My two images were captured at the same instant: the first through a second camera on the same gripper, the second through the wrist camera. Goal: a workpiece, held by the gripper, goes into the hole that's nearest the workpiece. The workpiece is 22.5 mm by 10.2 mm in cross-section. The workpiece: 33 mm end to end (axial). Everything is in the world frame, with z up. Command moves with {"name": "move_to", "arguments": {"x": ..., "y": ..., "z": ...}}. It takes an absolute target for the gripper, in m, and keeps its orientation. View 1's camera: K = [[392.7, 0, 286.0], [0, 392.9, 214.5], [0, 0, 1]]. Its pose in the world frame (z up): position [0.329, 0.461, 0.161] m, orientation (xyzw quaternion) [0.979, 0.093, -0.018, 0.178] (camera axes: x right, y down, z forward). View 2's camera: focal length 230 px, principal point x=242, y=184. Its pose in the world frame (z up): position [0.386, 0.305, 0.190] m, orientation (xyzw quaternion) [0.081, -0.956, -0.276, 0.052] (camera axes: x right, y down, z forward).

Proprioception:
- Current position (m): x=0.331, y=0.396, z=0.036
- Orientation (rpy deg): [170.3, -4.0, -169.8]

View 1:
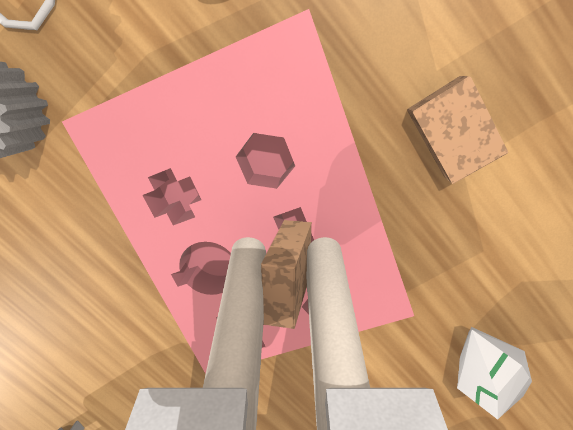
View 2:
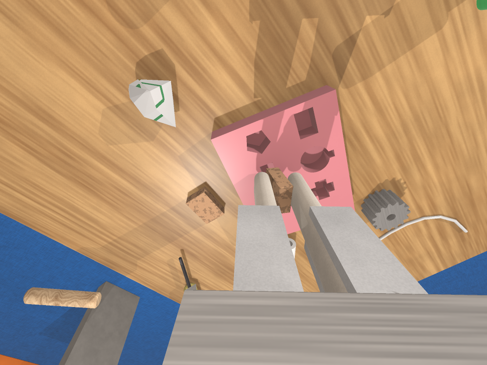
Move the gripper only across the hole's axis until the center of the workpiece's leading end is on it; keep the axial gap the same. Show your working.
Now at x=0.331, y=0.396, z=0.036
Move by x=0.000, y=0.001, z=0.000
x: 0.331 + 0.000 = 0.331
y: 0.396 + 0.001 = 0.397
z: 0.036 + 0.000 = 0.036
=> {"name": "move_to", "arguments": {"x": 0.331, "y": 0.397, "z": 0.036}}
